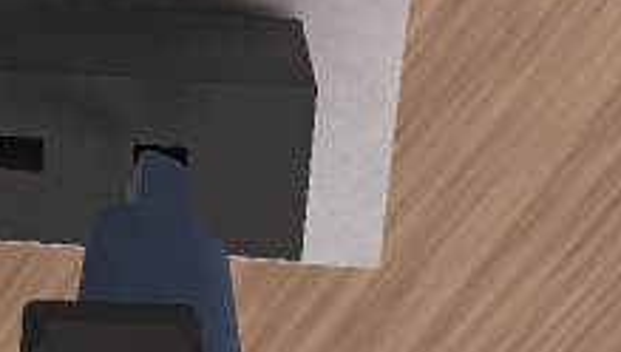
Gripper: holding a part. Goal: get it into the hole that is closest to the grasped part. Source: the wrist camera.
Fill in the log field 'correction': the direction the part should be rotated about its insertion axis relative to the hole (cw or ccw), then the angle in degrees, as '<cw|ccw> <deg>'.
ccw 19.3
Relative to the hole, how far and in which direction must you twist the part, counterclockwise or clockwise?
Twist it 19.3° counterclockwise.
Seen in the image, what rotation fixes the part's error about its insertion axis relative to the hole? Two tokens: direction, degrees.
anticlockwise 19.3
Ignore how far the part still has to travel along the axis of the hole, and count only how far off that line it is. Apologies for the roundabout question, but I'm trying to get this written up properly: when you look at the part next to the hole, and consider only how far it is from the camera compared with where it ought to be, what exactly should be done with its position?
Move it farther from the camera
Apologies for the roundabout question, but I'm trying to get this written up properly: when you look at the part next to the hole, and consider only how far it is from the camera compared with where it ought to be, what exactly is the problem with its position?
It's too close to the camera
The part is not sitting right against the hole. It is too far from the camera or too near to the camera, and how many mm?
Too near to the camera, by 1.4 mm.
